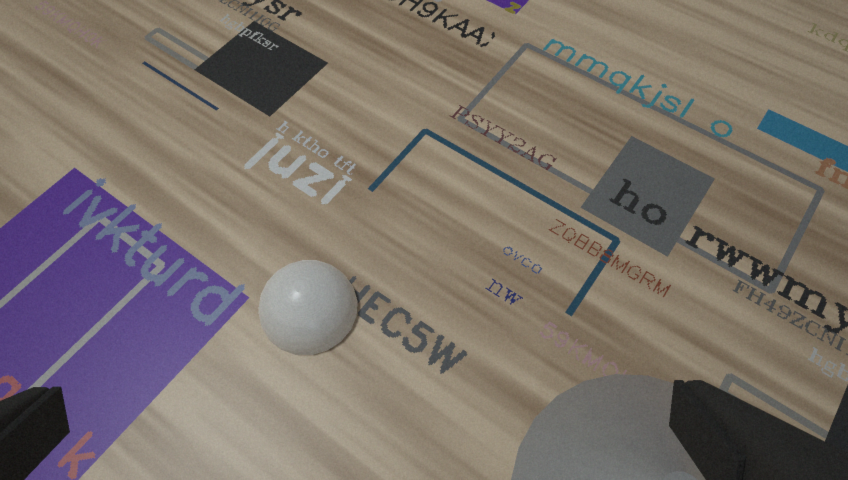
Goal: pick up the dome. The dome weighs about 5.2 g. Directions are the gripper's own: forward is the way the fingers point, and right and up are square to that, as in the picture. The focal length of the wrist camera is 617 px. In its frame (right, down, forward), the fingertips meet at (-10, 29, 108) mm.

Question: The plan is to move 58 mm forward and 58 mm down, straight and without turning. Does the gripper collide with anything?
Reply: Yes.
